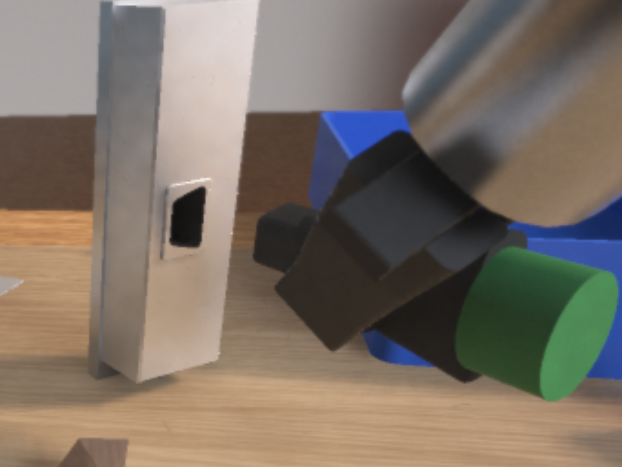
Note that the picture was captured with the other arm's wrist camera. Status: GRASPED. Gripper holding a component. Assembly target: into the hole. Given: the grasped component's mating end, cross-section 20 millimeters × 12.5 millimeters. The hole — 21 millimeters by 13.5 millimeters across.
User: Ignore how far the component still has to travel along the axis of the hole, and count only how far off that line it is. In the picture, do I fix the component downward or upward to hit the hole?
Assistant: Fix it downward in the picture.
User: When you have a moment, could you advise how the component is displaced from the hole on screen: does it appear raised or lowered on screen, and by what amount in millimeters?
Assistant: Raised, 3.5 mm
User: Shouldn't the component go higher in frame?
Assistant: No
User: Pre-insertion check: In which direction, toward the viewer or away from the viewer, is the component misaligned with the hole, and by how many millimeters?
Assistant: Away from the viewer, 9.5 mm
